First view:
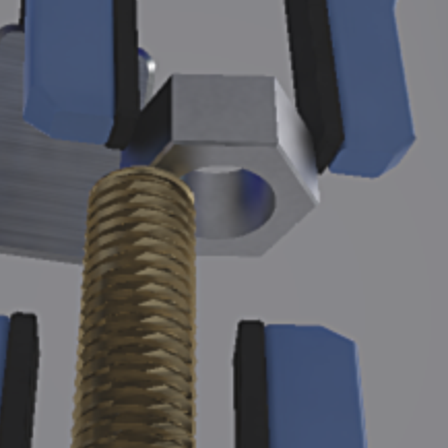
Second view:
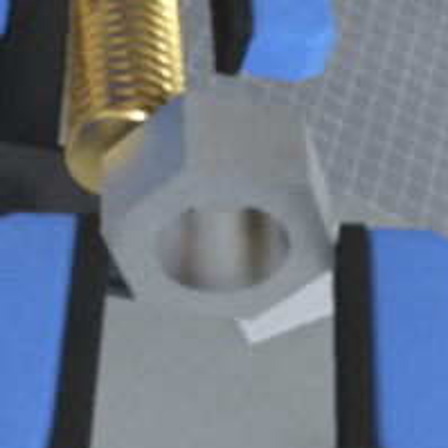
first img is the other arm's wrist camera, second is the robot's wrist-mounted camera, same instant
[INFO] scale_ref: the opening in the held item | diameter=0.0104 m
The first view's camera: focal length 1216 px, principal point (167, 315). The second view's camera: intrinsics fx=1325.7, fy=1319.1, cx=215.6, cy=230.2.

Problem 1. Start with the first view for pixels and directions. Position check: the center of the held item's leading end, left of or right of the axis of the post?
right
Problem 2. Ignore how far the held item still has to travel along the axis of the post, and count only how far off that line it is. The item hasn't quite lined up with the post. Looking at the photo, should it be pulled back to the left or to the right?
It should be pulled back to the left.
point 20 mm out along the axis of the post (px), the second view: (127, 358)
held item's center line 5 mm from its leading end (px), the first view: (218, 163)
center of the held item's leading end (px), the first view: (219, 204)
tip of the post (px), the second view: (126, 159)
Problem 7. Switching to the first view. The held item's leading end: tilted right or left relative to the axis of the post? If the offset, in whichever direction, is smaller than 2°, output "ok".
ok
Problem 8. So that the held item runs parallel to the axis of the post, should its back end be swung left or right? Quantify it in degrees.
0°
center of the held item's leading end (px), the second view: (217, 169)
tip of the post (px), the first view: (141, 200)
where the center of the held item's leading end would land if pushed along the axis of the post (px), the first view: (219, 210)
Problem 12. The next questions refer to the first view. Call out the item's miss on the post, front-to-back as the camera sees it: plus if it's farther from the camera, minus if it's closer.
+1.3 mm
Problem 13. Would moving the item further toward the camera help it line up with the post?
Yes
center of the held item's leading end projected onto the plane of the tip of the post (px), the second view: (216, 162)
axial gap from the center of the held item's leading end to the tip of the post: 0.8 mm
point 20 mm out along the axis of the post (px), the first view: (146, 51)
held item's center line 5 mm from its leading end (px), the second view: (219, 215)
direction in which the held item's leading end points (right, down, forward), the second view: [-0.04, -0.74, 0.67]
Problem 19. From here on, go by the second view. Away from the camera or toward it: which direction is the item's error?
Away from the camera.
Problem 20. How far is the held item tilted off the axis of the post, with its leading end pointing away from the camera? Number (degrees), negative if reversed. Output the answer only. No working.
-1
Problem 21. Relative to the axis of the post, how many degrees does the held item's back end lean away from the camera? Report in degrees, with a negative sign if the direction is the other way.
+1
